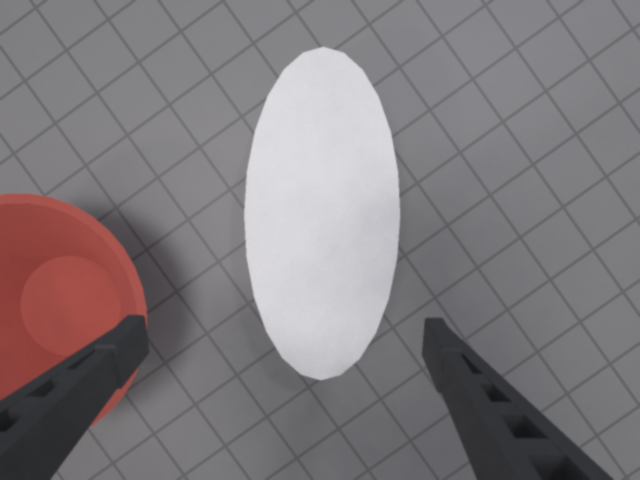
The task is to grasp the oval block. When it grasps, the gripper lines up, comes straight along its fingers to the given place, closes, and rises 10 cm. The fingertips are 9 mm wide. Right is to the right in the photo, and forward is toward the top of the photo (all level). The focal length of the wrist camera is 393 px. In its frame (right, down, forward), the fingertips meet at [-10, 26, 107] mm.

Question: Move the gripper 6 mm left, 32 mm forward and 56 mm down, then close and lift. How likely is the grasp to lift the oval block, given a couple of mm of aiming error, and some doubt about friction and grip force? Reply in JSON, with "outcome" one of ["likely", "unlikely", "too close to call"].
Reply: {"outcome": "unlikely"}

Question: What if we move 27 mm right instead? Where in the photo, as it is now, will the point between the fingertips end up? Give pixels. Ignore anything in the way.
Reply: [385, 335]

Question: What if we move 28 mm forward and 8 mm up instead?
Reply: [281, 233]

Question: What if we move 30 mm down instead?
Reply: [293, 312]
